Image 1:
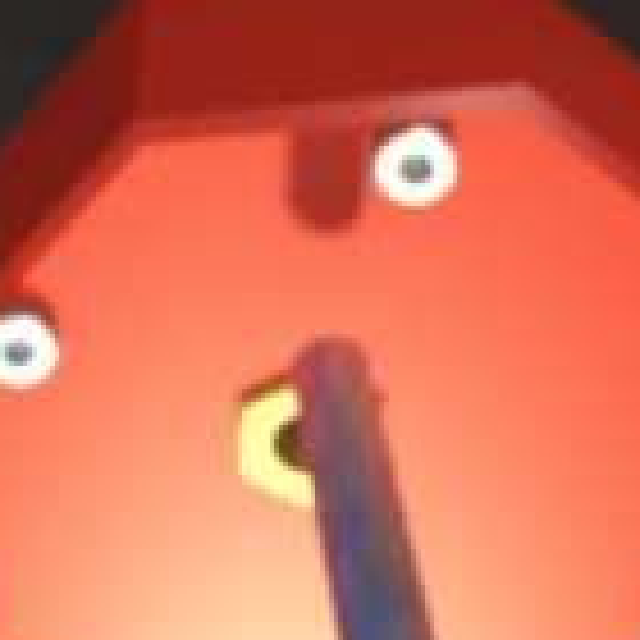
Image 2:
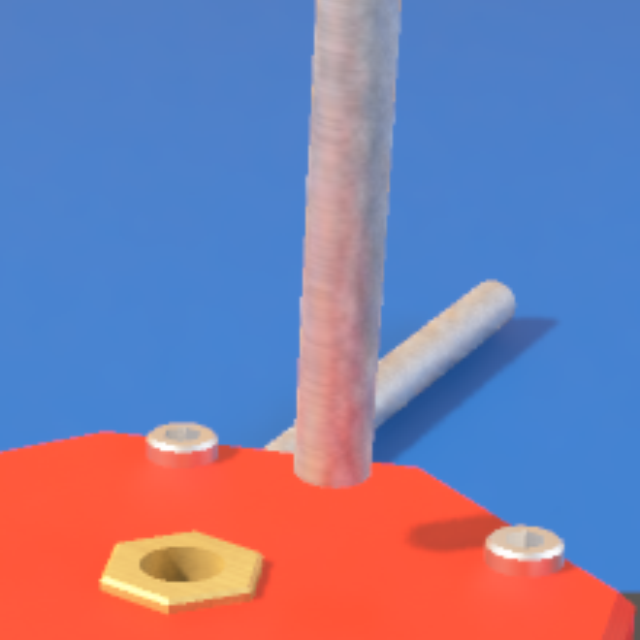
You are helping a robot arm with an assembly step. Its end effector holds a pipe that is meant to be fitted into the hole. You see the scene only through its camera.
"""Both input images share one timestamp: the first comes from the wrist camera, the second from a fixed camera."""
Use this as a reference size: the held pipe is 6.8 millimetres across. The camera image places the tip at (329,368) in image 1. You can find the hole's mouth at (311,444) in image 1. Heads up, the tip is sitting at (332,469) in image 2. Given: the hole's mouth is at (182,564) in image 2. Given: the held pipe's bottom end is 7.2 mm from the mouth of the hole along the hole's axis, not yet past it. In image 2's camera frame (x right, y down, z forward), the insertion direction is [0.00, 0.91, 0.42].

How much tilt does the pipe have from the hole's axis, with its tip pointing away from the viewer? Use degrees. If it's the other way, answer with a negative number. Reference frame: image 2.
5
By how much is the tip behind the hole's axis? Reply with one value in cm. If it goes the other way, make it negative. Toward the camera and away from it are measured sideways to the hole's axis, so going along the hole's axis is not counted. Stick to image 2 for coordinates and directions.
0.47
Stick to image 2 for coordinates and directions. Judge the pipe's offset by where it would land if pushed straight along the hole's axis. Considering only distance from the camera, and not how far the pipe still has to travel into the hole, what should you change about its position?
Move it closer to the camera
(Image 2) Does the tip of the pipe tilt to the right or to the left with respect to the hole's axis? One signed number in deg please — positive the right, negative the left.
-1
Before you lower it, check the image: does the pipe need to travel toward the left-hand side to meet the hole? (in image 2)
Yes
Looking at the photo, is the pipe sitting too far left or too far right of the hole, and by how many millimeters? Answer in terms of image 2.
Too far right, 12.9 mm
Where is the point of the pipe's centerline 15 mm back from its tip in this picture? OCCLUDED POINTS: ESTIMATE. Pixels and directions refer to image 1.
(355,490)
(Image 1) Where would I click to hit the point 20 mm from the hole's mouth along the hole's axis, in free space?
(320,603)
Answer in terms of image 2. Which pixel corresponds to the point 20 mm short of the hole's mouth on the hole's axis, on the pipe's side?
(183,347)
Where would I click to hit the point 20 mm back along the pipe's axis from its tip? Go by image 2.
(344,257)
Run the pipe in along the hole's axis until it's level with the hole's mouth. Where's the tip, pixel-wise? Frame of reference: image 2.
(329,544)
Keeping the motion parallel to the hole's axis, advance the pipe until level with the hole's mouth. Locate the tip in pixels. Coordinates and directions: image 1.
(326,318)
